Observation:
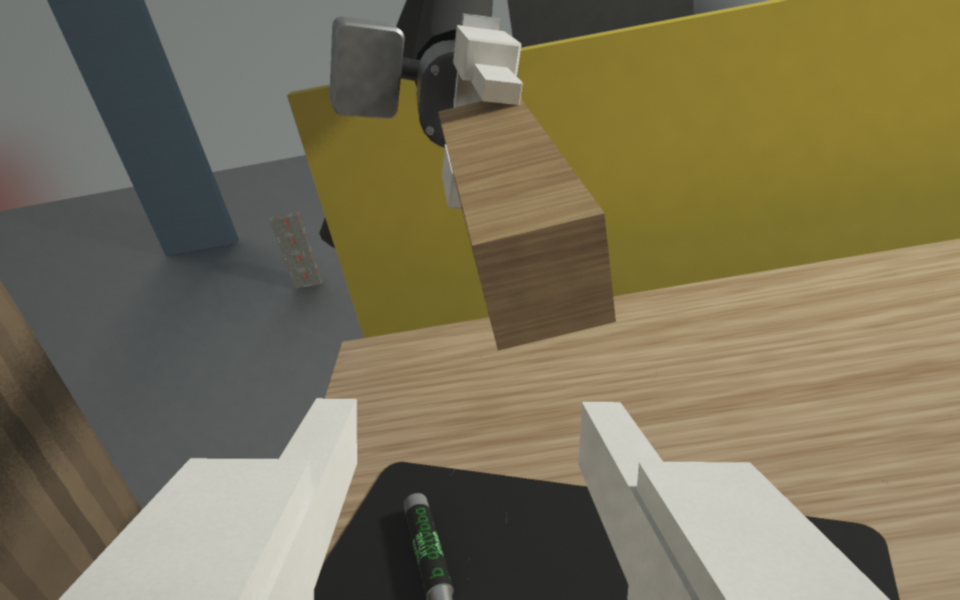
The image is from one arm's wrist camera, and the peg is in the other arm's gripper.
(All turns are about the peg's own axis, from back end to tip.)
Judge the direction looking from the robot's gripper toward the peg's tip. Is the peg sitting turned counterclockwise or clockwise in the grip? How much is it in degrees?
Clockwise, 19°

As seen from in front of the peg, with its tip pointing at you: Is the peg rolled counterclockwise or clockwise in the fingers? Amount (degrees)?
Counterclockwise, 19°
